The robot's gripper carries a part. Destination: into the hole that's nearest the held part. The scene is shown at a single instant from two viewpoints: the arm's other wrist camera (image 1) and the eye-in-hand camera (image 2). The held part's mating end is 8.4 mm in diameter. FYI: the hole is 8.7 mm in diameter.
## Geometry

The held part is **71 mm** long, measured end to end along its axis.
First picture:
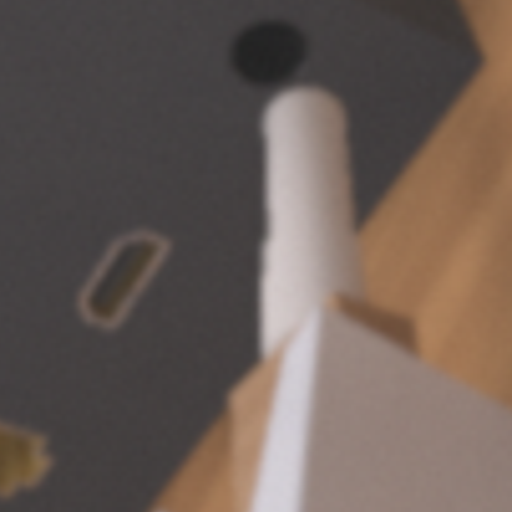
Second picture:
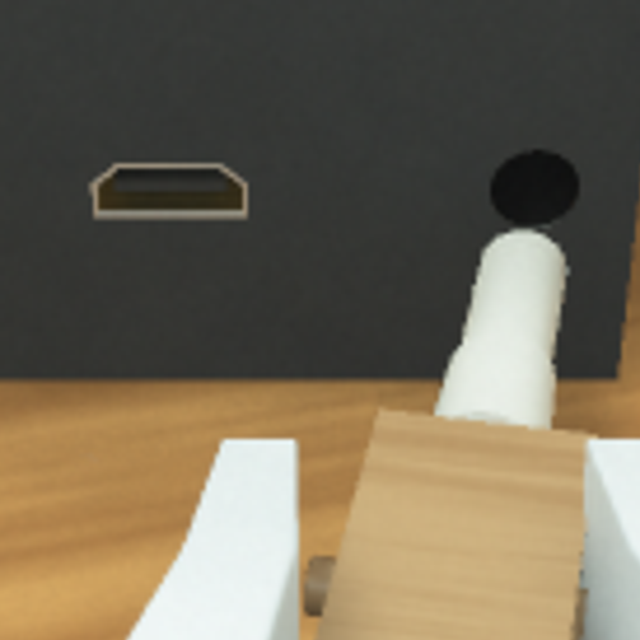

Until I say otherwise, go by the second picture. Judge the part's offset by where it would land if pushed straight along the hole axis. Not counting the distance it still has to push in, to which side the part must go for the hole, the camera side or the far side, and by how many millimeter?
To the camera side, 3.9 mm.
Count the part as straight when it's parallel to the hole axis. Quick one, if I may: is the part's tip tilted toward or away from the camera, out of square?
Away
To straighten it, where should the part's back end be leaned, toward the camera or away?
It should be leaned away from the camera.
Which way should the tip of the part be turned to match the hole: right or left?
Left
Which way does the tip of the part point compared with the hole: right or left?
Right
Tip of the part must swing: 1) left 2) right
1
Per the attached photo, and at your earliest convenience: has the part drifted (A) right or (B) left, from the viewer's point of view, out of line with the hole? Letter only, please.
B
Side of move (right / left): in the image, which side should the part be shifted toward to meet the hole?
Right
